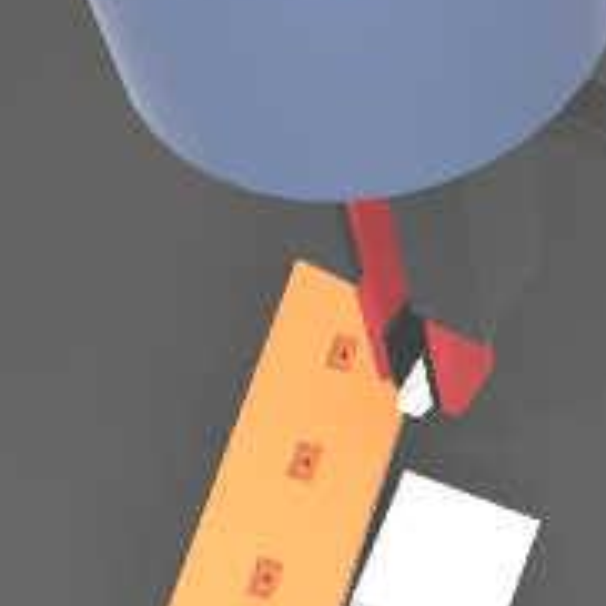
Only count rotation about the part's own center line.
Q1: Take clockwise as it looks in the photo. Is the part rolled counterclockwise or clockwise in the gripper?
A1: counterclockwise
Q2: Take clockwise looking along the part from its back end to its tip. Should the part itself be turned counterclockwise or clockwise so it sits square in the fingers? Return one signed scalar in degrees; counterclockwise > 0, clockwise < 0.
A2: -22
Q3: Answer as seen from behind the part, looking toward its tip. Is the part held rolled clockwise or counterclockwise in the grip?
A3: counterclockwise
